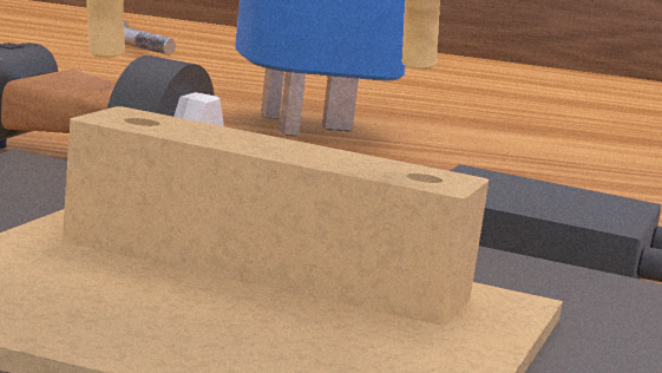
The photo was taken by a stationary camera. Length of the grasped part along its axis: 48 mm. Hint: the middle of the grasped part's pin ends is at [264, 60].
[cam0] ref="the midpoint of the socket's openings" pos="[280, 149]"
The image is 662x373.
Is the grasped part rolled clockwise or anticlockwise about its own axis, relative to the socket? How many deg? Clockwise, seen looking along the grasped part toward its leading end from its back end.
20° anticlockwise

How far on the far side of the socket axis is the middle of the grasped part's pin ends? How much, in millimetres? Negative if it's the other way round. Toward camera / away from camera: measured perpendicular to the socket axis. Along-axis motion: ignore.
-0.5

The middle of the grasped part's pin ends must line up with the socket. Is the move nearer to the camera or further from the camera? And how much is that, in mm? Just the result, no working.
0.5 mm further

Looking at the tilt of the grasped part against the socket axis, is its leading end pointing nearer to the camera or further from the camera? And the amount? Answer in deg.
8° further

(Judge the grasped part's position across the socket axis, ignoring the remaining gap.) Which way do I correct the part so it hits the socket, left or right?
right

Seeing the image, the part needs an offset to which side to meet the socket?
The right

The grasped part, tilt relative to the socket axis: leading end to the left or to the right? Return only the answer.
Right
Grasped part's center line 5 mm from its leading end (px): [265, 27]
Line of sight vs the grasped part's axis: 74°
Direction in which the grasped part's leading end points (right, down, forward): [-0.06, 0.90, 0.42]
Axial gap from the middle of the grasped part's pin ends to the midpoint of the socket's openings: 13.2 mm
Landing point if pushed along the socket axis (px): [255, 147]
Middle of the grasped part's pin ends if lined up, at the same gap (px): [289, 63]
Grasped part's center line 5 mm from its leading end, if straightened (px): [268, 26]
